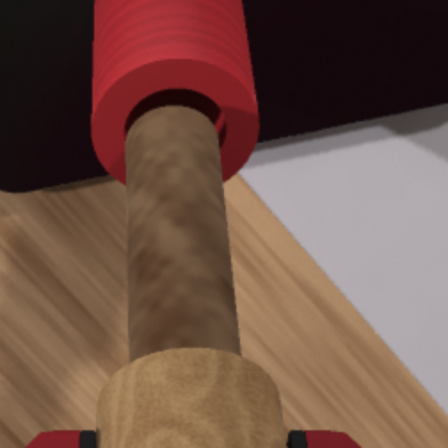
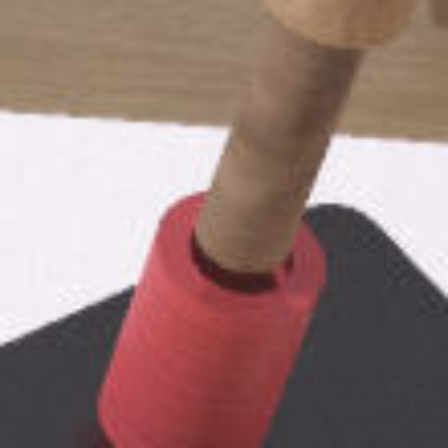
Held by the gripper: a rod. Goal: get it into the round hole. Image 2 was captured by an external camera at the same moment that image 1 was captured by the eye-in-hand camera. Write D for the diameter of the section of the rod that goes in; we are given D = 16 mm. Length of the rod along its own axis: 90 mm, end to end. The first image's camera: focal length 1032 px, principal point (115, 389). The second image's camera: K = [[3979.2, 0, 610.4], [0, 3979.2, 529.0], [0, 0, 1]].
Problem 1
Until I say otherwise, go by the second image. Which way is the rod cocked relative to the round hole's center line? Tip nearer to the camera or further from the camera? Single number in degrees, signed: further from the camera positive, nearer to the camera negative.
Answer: 0

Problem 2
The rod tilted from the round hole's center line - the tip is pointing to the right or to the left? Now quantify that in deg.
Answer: 0 degrees
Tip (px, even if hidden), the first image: (171, 140)
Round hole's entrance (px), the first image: (175, 132)
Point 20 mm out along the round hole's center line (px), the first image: (179, 208)
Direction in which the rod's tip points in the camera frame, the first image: [0.00, -0.77, 0.64]
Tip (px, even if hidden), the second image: (240, 243)
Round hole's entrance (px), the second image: (241, 254)
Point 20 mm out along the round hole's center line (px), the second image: (271, 172)
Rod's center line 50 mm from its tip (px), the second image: (318, 32)
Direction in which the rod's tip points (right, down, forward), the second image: [-0.31, 0.61, 0.72]
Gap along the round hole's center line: 2.6 mm
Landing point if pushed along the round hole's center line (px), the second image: (236, 253)
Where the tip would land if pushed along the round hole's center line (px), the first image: (171, 131)

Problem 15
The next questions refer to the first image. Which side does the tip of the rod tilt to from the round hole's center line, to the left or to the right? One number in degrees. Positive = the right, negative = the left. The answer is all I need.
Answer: 0
